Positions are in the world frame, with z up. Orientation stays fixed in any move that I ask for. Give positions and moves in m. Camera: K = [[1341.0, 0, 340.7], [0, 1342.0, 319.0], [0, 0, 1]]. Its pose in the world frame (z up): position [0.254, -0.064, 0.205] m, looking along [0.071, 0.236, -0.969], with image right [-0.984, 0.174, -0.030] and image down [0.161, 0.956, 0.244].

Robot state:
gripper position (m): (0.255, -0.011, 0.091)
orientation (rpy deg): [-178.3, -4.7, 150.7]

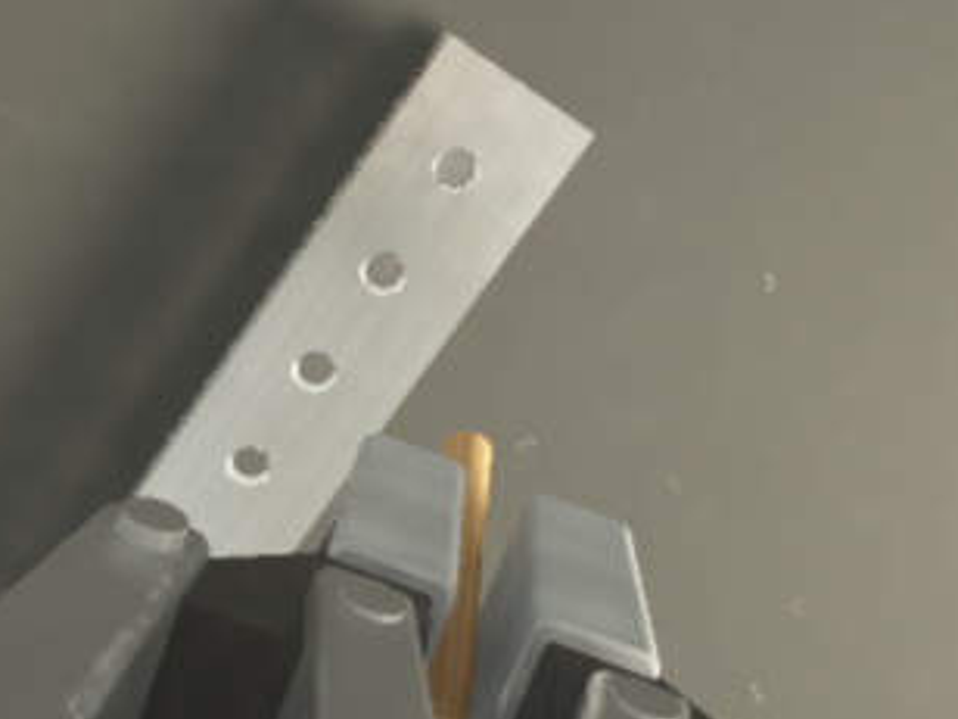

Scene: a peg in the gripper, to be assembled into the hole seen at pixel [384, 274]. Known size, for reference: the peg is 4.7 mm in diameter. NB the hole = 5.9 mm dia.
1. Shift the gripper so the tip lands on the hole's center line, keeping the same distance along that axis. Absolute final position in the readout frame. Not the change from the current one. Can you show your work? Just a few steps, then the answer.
Now at (0.255, -0.011, 0.091)
Move by (0.007, -0.005, 0.000)
x: 0.255 + 0.007 = 0.262
y: -0.011 - 0.005 = -0.016
z: 0.091 + 0.000 = 0.091
Answer: (0.262, -0.016, 0.091)
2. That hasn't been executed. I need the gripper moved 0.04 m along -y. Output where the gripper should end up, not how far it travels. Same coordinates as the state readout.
(0.255, -0.051, 0.091)
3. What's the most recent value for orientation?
[-178.3, -4.7, 150.7]
